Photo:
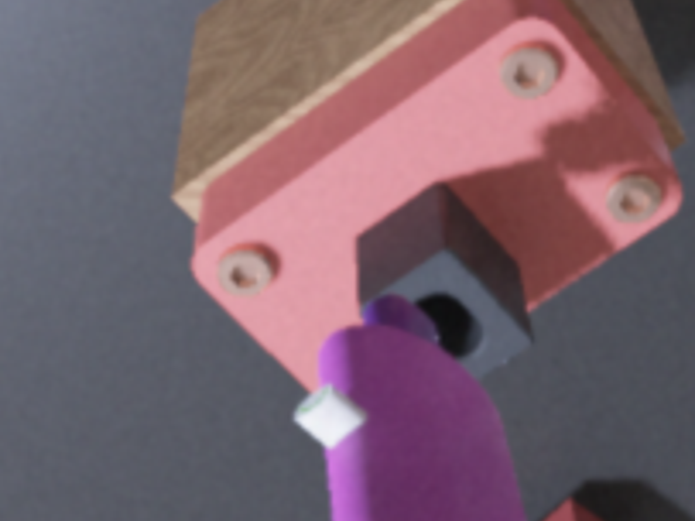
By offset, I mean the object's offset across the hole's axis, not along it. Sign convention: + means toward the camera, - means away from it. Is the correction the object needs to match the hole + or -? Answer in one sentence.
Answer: The correction is -.
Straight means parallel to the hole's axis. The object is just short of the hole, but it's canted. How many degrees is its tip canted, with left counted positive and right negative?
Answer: +3°
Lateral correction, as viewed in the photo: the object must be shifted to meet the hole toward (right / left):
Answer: Right
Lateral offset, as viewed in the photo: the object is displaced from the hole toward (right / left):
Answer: Left
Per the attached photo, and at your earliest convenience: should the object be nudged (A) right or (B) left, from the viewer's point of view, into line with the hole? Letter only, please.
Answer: A
